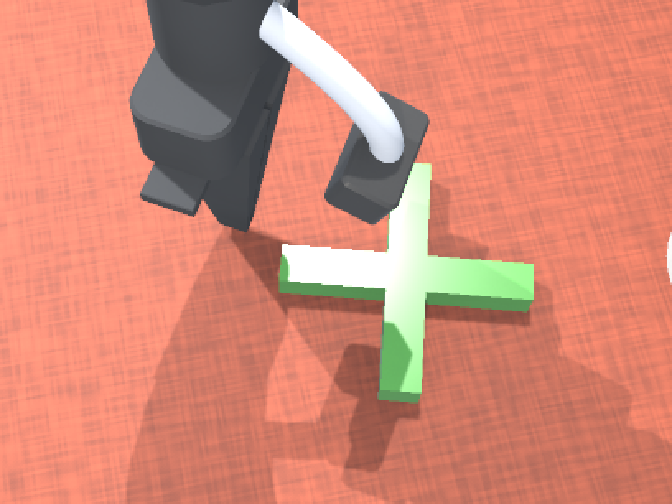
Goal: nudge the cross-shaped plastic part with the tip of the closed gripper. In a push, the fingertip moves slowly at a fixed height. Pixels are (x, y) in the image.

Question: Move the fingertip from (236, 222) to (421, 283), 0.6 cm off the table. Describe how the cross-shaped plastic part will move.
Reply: It slides along with almost no turn.
